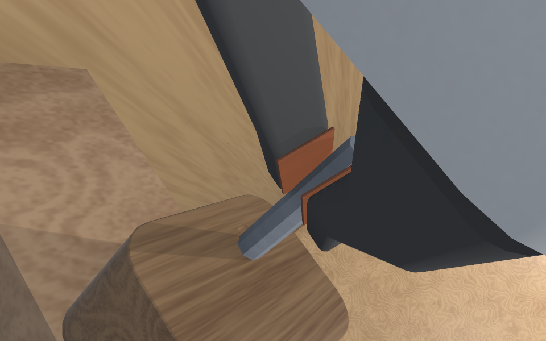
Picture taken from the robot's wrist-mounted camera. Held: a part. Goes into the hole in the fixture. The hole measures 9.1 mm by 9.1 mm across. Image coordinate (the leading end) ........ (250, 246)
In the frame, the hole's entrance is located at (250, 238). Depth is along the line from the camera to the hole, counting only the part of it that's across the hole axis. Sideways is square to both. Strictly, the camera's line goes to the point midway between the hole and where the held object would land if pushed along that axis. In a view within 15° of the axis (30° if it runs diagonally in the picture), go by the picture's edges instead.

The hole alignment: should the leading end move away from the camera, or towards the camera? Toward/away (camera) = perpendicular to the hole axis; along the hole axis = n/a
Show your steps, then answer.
Leading end at (250, 246), hole at (250, 238)
Gap along the axis ≈ 0.8 mm
Pushed straight in, it lands at (248, 248)
Its miss has a component of 7.4 px towards the camera
Scale that way ≈ 2.03 px/mm
Offset = 7.4 / 2.03 = 3.6 mm
Final answer: away
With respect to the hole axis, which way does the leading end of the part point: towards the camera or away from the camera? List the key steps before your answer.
If it were straight, the part would be seen about 53° from end-on
It's seen about 45° from end-on
Its tail end leans 53 - 45 = 8° towards the camera, so its leading end points away from the camera
Final answer: away
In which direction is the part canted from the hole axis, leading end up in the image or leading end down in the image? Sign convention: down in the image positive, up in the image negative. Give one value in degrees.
-2
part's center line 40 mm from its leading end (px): (341, 169)
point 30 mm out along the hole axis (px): (316, 176)
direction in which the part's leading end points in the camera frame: [-0.58, 0.56, 0.59]
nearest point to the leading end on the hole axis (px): (251, 237)
